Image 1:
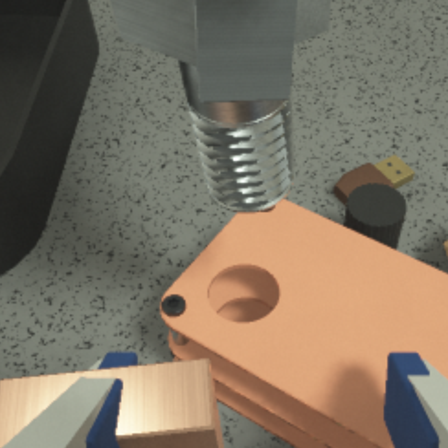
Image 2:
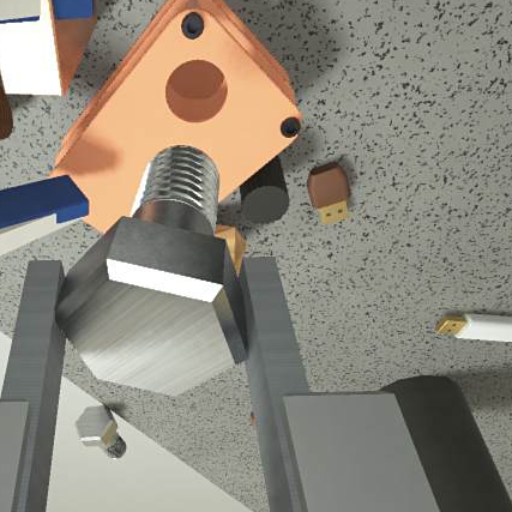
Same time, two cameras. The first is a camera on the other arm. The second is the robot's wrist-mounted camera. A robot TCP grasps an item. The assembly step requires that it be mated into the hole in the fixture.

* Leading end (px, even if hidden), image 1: (249,179)
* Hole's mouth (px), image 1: (243,292)
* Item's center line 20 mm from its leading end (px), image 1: (241,109)
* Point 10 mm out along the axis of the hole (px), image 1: (242,270)
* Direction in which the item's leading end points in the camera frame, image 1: [0.06, 0.47, 0.88]
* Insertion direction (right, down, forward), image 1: [0.01, 0.56, 0.83]
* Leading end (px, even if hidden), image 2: (182,179)
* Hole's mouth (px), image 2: (196,92)
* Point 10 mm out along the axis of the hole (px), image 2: (196,106)
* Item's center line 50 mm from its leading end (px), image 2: (153,316)
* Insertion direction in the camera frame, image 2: [0.06, -0.75, 0.66]
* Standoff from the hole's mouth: 46 mm
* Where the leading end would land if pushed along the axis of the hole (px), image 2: (185,100)
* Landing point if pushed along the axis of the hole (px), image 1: (254,301)
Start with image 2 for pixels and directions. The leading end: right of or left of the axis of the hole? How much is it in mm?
Left, 3 mm
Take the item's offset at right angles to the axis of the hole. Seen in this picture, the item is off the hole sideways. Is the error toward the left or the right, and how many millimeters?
Toward the left, 3 mm
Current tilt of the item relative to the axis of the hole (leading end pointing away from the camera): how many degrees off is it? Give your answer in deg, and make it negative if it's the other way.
+4
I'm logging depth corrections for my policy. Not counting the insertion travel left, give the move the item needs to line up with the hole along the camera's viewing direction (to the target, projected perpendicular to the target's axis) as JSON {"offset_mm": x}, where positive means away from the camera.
{"offset_mm": -2}
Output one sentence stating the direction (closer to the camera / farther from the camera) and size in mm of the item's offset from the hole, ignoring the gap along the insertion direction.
The item is 2 mm farther from the camera.
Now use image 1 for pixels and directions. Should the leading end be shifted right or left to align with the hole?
Left
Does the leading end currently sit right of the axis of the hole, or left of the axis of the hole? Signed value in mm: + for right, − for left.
+3
